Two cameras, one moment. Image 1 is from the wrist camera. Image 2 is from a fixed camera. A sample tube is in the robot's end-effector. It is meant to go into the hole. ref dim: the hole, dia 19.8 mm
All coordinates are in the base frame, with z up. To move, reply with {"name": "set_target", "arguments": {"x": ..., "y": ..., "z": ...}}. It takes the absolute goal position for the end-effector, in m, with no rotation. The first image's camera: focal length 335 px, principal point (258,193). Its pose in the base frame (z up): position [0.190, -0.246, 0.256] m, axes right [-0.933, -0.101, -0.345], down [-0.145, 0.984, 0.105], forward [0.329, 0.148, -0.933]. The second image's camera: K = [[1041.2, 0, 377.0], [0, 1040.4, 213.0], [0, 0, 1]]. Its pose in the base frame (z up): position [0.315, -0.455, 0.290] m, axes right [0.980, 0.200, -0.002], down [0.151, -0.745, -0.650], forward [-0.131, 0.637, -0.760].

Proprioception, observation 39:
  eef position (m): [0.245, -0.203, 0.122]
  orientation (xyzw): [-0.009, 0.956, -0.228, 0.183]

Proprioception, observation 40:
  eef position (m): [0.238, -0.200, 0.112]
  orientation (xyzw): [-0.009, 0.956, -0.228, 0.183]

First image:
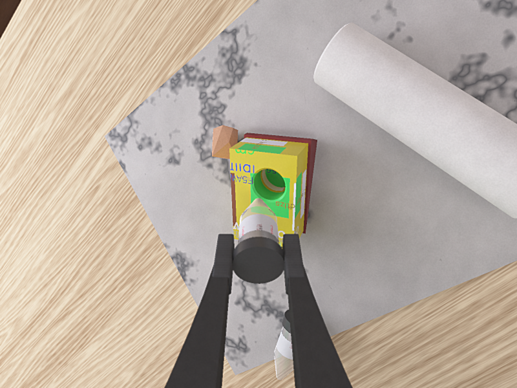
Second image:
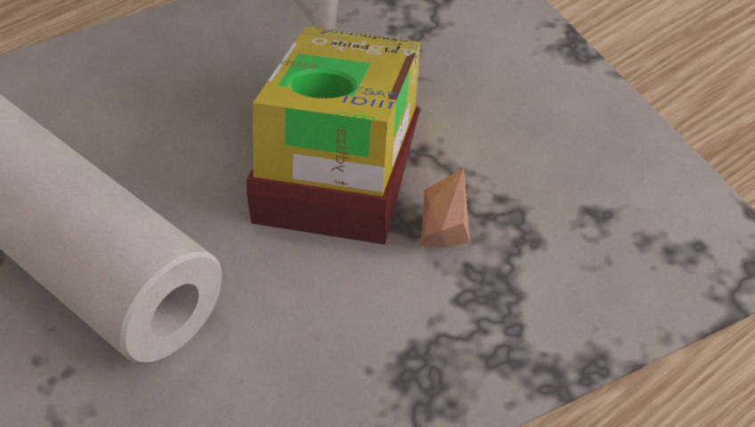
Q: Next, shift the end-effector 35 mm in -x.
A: {"name": "set_target", "arguments": {"x": 0.203, "y": -0.200, "z": 0.112}}
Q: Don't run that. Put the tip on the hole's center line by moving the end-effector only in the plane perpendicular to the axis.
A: {"name": "set_target", "arguments": {"x": 0.238, "y": -0.203, "z": 0.113}}
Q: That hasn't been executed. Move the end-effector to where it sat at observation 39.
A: {"name": "set_target", "arguments": {"x": 0.245, "y": -0.203, "z": 0.122}}
